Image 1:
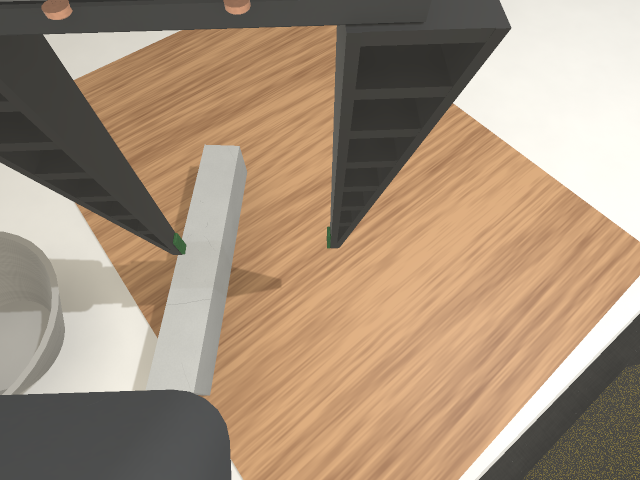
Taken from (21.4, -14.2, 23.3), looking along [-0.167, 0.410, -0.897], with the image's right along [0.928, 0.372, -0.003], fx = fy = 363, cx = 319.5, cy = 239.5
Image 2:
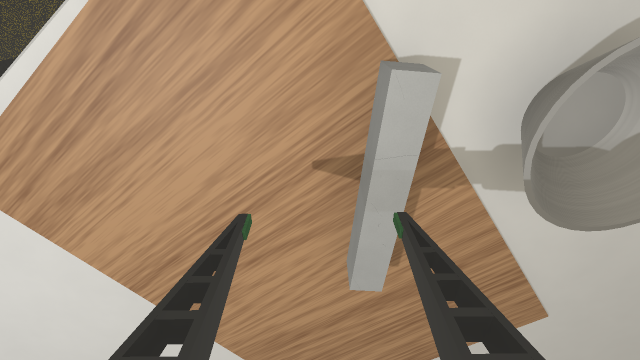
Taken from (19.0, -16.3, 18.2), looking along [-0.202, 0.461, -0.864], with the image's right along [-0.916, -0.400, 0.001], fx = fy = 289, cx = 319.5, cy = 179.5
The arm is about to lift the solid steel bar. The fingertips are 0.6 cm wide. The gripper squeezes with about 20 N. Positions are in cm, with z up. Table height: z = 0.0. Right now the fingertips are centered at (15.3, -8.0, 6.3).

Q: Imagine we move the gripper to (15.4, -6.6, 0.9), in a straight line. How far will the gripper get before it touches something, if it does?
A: About 3.4 cm

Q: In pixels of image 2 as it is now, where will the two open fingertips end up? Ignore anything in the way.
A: (260, 185) and (364, 183)

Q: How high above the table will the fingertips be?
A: 0.9 cm

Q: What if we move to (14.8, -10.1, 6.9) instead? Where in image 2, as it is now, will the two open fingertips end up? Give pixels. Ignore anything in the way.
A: (272, 196) and (428, 194)

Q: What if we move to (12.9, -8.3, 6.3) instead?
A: (297, 228) and (435, 226)

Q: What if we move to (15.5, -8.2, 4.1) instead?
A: (257, 191) and (383, 189)

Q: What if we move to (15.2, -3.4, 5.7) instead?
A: (232, 267) and (352, 265)

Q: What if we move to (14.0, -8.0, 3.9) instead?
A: (280, 200) and (403, 198)

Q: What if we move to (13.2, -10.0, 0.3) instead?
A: (308, 151) and (416, 149)

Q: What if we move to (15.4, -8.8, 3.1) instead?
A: (263, 174) and (386, 172)
